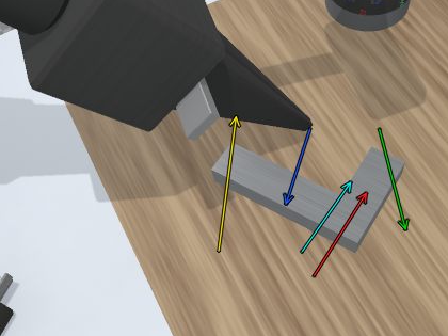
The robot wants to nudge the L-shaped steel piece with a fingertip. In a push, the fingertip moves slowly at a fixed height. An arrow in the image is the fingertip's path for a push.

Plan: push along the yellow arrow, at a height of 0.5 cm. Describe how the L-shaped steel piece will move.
It slides, and turns clockwise by about 25° (seen from above).
